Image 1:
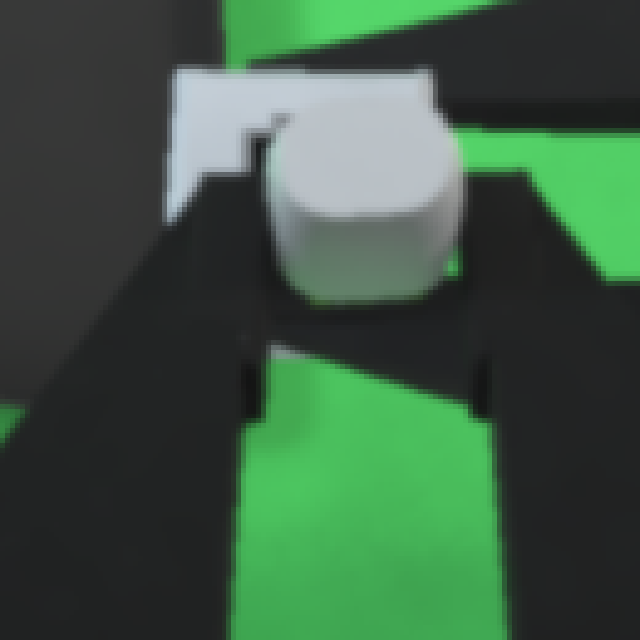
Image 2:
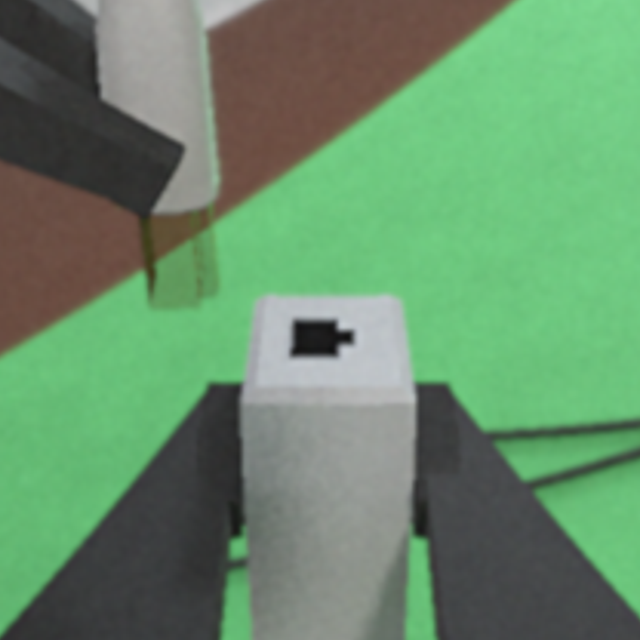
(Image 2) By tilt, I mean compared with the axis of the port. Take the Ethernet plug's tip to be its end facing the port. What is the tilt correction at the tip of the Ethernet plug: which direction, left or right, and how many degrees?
Left, 3.8°
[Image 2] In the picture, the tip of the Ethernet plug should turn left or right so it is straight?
left
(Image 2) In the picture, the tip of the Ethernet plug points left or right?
right
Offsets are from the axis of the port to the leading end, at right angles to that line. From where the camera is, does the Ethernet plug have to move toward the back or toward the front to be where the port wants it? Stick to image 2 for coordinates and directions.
back
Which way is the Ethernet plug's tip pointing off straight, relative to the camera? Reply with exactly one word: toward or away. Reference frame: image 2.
toward
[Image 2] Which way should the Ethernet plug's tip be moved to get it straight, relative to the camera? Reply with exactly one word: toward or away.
away
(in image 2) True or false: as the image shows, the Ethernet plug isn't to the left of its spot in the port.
False
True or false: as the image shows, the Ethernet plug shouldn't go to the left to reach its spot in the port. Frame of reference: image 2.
True
